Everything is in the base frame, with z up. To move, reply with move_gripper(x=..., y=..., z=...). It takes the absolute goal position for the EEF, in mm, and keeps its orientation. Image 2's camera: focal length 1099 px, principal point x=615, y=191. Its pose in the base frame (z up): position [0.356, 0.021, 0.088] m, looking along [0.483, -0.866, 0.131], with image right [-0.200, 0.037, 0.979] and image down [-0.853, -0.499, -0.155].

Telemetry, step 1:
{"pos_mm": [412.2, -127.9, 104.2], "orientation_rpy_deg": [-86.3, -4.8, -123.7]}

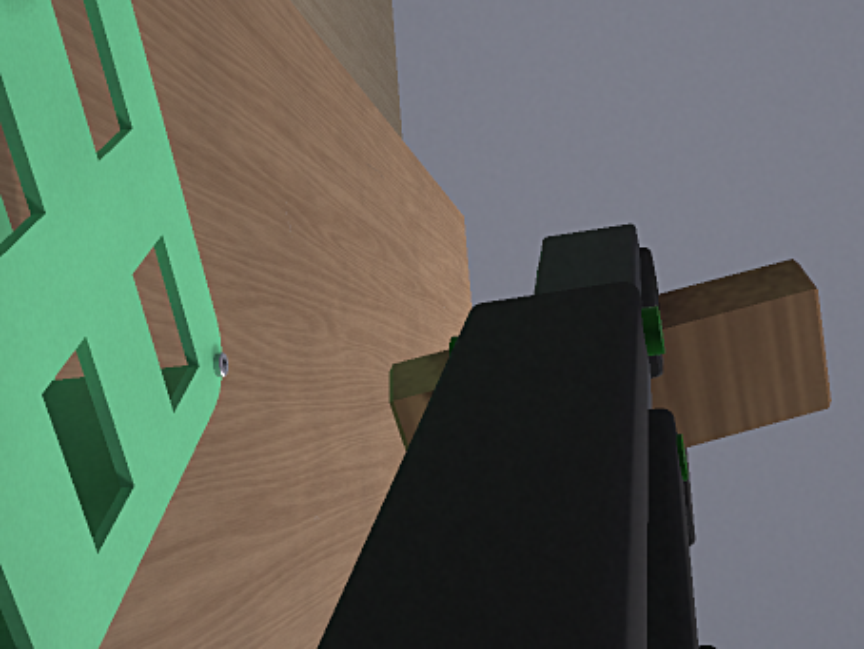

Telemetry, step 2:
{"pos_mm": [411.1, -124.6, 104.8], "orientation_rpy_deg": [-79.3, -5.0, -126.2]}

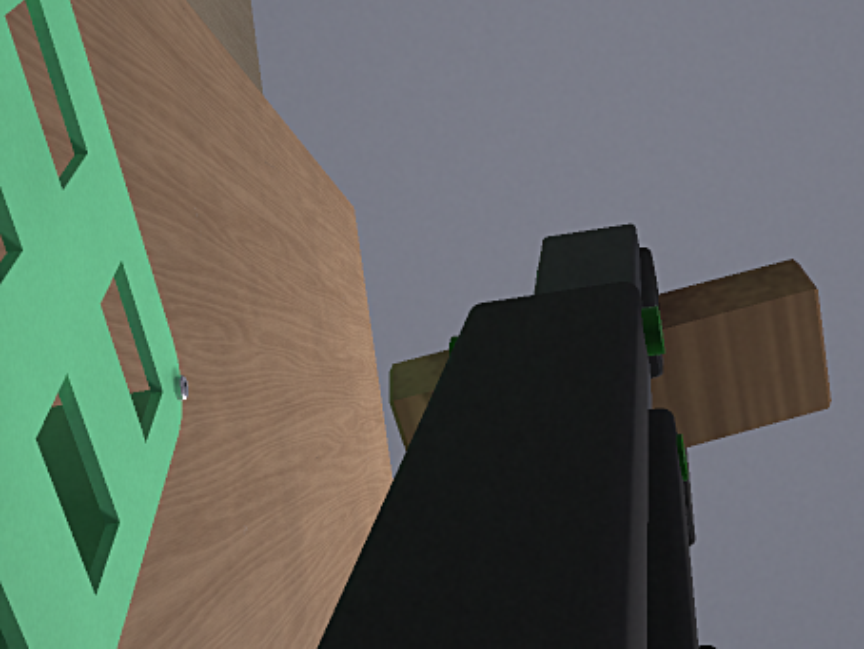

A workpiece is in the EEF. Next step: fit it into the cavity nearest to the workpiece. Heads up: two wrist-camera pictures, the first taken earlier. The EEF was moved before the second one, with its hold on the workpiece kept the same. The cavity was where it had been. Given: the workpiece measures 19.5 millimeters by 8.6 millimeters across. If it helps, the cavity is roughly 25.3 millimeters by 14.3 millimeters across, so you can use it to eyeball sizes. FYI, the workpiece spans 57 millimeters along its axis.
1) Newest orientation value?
[-79.3, -5.0, -126.2]

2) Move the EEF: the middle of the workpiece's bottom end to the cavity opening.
move_gripper(x=414.3, y=-126.6, z=62.3)

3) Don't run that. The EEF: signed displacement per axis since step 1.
[-1.1, 3.3, 0.6]

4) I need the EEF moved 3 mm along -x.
move_gripper(x=408.1, y=-124.6, z=104.8)
